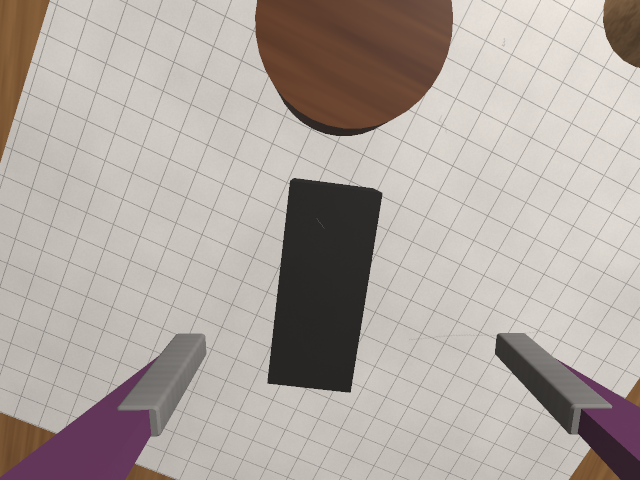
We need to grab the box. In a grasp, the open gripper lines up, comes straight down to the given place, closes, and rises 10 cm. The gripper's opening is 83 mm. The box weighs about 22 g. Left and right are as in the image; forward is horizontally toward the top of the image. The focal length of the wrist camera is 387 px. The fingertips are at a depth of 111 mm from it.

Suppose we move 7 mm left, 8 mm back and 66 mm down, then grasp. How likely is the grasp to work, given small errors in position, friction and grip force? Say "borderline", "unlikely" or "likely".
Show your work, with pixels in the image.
Open fingertips: (230, 292) and (412, 292)
Their height above the table: 12 mm
Way in: clear.
The fingers overlap it by 14 mm from their tips.
Width at the pads: 37 mm
Once gripped, the pads press on it about 5° from head-on.
Weight: about 22 g
Center of mass: (321, 283), 5 mm horizontally from the middle of where it's gripped
The pads can hold that.
Answer: likely

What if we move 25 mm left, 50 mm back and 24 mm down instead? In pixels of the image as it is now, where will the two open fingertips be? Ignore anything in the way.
(166, 438) and (388, 437)

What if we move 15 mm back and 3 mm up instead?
(205, 399) and (495, 398)

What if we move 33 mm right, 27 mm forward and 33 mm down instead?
(321, 231) and (552, 231)

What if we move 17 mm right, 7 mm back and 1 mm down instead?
(266, 362) and (547, 362)

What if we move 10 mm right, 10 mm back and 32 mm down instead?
(259, 329) and (482, 329)

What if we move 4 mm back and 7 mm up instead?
(199, 370) and (505, 369)

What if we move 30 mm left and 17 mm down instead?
(128, 321) and (380, 320)
